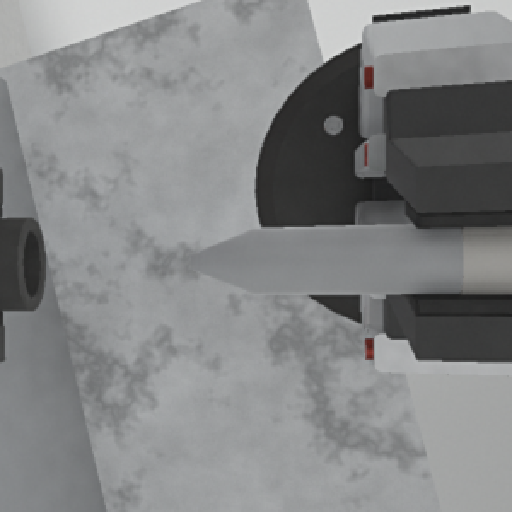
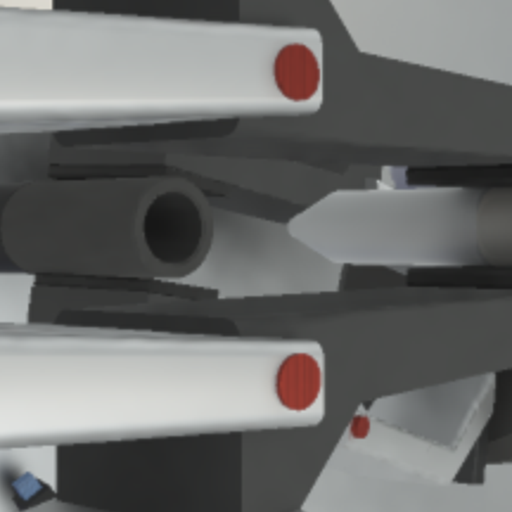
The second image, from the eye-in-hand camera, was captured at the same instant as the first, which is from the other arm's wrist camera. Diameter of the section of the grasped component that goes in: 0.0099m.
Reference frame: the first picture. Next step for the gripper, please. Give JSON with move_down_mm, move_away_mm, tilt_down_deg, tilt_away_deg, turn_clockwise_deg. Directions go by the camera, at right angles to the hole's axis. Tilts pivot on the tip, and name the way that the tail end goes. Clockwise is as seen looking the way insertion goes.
{"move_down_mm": 0.0, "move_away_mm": 0.0, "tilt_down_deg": 0, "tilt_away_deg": 0, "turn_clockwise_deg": 0}
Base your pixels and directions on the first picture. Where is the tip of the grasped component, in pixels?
[191, 262]
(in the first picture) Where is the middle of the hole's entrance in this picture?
[34, 264]
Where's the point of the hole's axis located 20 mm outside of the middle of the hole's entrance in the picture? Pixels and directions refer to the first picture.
[157, 262]
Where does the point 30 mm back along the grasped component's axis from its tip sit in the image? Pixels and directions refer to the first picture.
[410, 258]
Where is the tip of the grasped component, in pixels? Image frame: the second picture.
[294, 227]
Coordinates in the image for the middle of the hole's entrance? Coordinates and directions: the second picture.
[175, 227]
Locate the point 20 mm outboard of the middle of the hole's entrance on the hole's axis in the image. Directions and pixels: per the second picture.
[267, 227]
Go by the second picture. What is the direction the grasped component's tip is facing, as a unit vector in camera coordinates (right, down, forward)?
[-0.83, 0.00, 0.57]
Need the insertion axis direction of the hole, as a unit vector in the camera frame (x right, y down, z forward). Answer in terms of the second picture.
[-0.83, 0.00, 0.57]
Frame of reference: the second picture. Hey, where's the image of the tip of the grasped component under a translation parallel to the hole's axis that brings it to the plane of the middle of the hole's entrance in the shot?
[175, 227]
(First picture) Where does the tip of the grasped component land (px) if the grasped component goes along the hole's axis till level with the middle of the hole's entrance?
[34, 264]
